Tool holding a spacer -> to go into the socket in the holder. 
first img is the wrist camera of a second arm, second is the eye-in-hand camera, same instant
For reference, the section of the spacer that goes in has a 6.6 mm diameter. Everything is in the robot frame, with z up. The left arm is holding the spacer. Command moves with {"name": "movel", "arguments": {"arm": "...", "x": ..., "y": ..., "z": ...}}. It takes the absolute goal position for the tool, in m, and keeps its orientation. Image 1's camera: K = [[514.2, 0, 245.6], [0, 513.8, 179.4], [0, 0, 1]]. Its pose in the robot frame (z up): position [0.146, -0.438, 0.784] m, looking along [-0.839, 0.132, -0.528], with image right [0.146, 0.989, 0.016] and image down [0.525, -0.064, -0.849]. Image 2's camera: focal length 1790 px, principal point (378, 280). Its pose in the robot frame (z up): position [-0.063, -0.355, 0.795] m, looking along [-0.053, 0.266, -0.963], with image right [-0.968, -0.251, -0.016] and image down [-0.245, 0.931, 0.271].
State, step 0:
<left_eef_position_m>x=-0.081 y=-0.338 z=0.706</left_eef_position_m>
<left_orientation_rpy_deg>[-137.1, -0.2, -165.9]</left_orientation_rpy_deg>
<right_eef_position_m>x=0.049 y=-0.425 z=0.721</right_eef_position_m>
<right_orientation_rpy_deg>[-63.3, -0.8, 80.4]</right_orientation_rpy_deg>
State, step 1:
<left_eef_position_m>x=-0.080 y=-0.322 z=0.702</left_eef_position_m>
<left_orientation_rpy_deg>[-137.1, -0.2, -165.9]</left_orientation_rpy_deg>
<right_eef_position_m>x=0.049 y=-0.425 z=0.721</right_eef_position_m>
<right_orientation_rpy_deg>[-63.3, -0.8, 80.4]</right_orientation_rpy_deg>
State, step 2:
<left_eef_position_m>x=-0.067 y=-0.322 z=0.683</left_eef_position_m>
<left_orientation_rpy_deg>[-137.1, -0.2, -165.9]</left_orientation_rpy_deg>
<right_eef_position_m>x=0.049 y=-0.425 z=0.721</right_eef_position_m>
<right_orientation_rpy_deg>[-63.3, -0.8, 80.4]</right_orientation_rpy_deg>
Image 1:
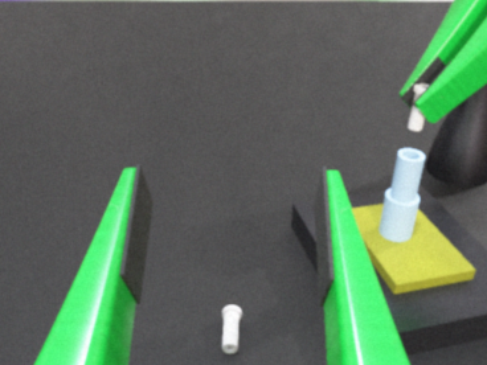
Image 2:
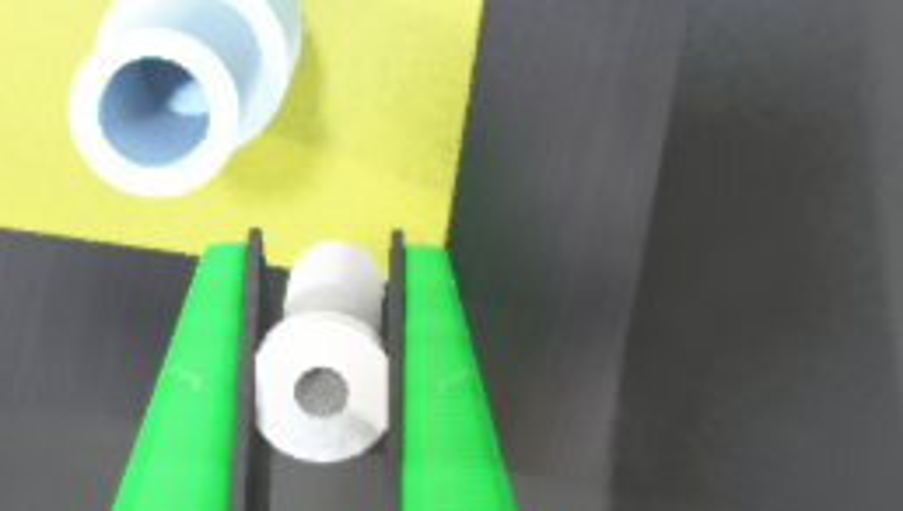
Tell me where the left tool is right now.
x=-0.067 y=-0.322 z=0.683
